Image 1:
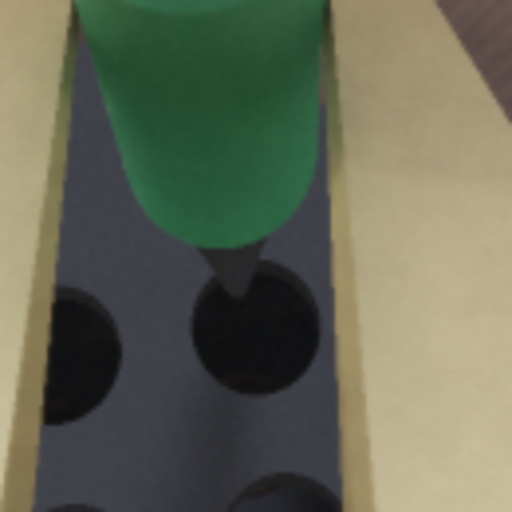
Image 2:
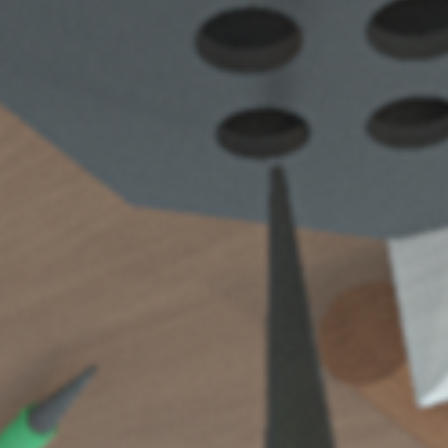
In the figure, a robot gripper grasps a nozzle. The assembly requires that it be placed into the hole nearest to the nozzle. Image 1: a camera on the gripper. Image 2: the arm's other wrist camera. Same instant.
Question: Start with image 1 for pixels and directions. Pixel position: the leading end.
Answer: [236, 285]
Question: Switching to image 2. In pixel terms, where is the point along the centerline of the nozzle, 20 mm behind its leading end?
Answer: [288, 311]
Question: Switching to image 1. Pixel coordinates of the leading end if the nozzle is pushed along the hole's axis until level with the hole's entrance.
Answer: [235, 300]
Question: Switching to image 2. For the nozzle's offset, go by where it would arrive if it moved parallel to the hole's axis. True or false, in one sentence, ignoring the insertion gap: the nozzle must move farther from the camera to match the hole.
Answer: False, it must not move farther from the camera.
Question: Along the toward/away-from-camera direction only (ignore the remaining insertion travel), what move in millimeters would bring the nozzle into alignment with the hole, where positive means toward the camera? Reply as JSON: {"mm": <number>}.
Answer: {"mm": 2}
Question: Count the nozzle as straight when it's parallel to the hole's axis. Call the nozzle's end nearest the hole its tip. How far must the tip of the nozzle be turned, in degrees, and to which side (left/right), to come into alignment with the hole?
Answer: 3.3 degrees, right
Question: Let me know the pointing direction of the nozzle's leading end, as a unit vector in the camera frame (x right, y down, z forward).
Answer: [-0.03, -0.90, 0.43]
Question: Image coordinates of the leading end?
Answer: [276, 170]
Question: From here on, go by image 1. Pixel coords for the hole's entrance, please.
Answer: [256, 325]
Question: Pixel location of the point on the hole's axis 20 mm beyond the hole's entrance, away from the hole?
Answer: [263, 234]
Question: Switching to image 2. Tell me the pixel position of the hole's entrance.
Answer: [262, 134]
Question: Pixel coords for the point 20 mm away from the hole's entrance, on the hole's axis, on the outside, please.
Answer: [263, 292]
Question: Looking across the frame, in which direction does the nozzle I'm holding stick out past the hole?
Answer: To the right.
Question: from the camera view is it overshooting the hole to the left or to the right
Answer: to the right
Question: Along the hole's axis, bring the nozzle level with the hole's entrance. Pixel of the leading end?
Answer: [276, 144]
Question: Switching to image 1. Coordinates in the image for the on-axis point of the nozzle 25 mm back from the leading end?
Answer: [230, 229]
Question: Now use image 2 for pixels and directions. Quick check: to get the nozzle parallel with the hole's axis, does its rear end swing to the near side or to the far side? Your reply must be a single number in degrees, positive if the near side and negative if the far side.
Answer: -10.9
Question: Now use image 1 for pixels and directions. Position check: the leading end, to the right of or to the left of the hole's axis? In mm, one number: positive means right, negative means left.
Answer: -2
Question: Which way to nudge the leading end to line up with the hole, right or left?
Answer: Right
